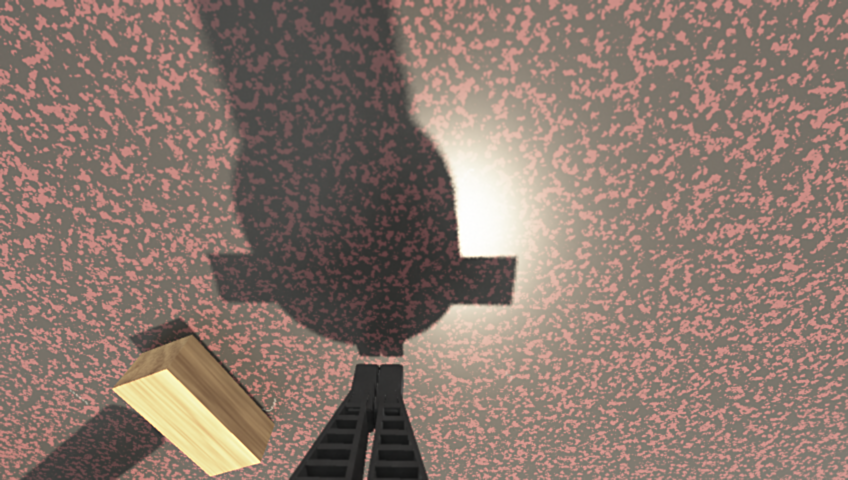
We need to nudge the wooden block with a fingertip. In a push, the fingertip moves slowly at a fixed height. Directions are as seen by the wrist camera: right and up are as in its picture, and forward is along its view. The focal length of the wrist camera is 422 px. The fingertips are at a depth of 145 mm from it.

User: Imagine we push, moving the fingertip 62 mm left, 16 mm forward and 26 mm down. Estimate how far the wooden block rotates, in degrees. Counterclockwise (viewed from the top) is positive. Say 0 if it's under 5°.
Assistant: -35

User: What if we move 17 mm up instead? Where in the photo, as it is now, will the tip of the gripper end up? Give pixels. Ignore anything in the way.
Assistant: (380, 324)

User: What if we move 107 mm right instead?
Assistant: (690, 374)
